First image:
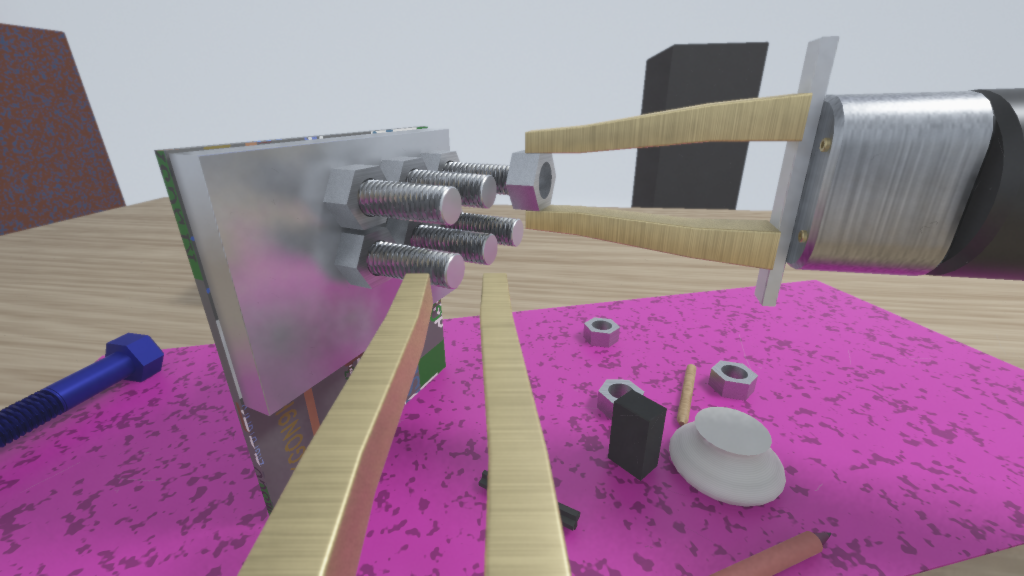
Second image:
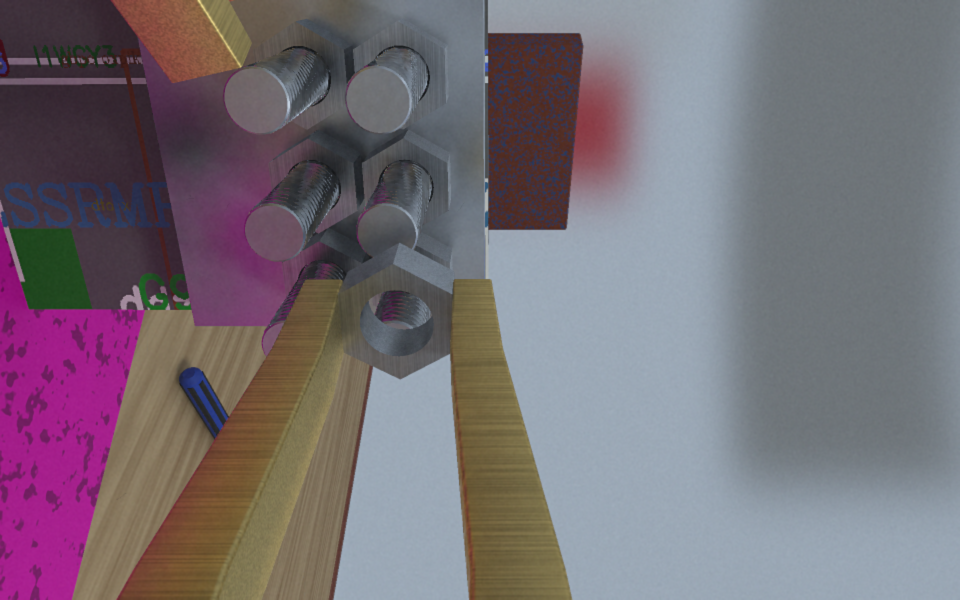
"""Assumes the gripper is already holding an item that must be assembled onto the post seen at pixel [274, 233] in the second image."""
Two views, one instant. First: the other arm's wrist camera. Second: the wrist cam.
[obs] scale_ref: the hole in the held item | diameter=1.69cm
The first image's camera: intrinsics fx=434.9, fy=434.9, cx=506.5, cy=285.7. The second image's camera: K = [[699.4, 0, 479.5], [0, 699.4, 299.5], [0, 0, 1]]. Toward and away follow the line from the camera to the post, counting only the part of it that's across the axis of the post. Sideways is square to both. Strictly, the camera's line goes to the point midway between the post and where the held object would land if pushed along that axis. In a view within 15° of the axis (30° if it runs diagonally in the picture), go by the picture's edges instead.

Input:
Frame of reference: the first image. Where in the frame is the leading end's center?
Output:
x=518, y=179
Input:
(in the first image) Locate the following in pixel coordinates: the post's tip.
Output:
x=490, y=249
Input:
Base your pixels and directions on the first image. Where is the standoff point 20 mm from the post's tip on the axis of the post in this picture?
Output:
x=528, y=255
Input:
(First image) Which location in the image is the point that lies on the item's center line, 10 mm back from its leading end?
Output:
x=538, y=180
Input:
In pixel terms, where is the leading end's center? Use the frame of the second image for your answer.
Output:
x=402, y=298
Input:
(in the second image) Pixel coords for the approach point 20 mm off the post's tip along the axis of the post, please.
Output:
x=248, y=263
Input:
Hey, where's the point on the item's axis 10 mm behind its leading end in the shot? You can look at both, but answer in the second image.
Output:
x=398, y=316
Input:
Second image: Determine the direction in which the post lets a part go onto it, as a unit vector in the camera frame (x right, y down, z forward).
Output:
[0.02, -0.42, 0.91]
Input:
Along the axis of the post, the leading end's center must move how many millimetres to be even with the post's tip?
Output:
9 mm
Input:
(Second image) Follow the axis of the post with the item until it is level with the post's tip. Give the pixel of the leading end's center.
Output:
x=406, y=284
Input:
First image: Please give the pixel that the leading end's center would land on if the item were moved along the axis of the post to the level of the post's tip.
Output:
x=502, y=178
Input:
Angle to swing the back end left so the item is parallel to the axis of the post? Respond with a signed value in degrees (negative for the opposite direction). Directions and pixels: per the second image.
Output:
0.9
